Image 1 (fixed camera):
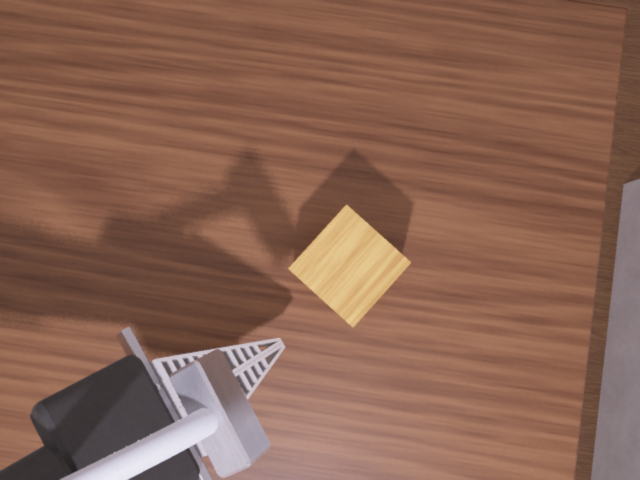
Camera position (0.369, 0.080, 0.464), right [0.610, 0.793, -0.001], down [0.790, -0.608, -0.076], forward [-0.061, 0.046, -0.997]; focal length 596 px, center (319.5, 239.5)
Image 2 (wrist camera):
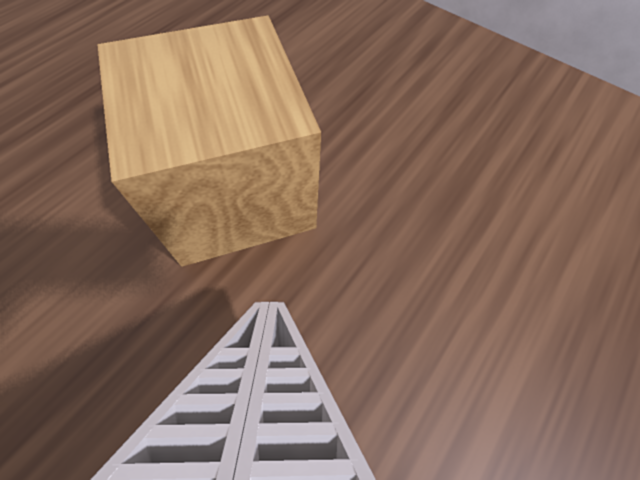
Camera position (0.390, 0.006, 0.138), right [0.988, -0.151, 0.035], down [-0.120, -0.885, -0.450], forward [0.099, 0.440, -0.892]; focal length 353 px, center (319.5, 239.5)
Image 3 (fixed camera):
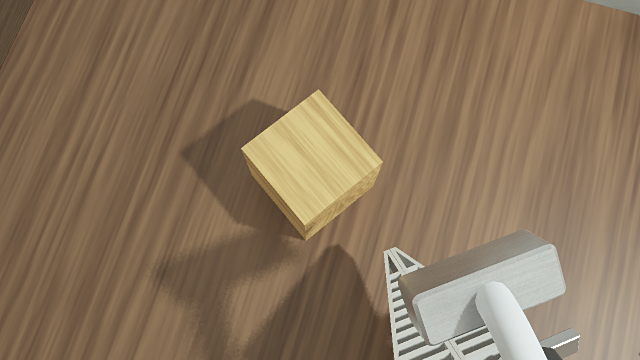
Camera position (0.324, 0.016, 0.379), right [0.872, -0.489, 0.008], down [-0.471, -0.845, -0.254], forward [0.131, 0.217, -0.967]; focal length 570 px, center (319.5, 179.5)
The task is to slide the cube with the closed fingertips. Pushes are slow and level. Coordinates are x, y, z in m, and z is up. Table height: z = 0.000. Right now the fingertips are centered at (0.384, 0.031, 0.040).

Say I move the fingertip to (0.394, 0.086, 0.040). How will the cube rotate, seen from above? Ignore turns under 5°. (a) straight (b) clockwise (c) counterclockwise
c
